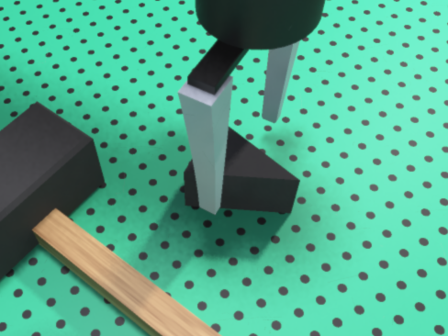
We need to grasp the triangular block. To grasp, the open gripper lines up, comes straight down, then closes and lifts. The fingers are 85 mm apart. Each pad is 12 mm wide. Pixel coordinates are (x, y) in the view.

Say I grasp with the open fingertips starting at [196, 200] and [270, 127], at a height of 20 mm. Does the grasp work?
Yes.
